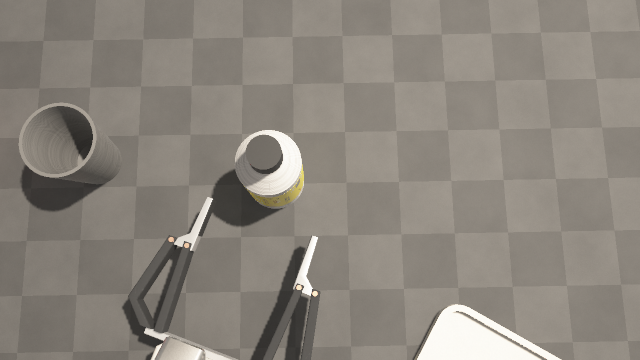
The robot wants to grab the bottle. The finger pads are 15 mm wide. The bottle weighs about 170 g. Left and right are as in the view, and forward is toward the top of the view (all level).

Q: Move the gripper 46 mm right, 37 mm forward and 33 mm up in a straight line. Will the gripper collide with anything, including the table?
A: Yes.
